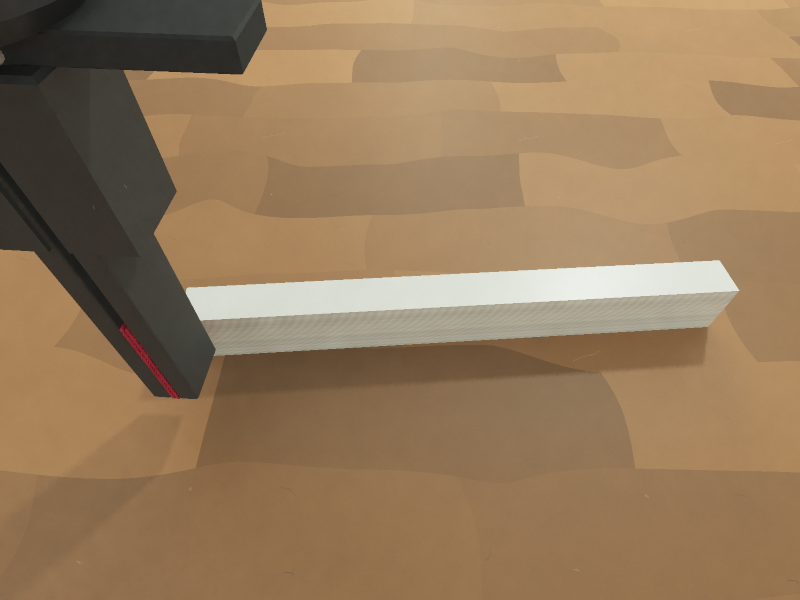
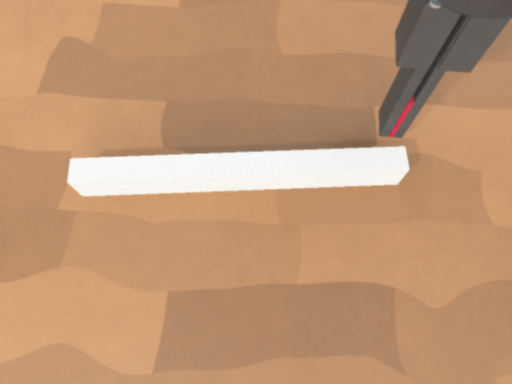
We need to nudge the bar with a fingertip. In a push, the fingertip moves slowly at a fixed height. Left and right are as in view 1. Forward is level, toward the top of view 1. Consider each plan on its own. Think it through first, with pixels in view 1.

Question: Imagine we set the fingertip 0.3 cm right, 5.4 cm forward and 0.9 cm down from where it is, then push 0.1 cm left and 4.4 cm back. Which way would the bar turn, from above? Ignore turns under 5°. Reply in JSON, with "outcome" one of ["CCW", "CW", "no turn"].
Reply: Center of mass: (460, 308)
Path: (232, 276) to (207, 361)
Looking along the push, its line passes 10.1 cm right of the center of mass.
Pushing on the right turns it counterclockwise.
Answer: {"outcome": "CCW"}

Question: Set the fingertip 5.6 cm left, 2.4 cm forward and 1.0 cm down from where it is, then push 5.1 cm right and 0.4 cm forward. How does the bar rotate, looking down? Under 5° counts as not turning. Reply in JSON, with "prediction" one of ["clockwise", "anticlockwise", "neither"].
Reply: Center of mass: (460, 308)
Path: (75, 332) to (202, 325)
The line of the push goes through the center of mass.
That leaves almost no lever to turn it.
Answer: {"prediction": "neither"}

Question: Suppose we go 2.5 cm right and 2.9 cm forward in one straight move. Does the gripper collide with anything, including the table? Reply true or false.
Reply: Path of the gripper's tip: (186, 372) to (269, 309)
Height above the table: 2.1 cm to 2.1 cm
After 1.3 cm, a finger hits the bar at (203, 319).
Answer: true
